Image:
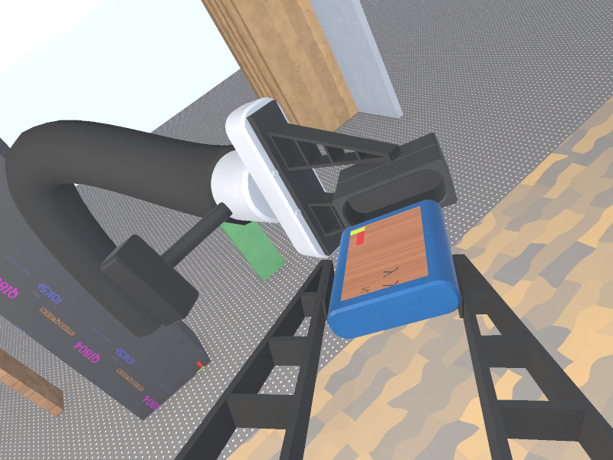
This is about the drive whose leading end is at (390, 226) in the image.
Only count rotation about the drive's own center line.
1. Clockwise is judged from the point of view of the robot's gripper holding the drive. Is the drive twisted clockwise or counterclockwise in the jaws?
counterclockwise
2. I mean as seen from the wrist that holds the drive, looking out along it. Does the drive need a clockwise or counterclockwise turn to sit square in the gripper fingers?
clockwise
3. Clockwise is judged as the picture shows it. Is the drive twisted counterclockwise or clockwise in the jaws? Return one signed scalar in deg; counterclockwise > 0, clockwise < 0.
+19
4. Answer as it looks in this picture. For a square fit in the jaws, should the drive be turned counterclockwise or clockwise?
clockwise
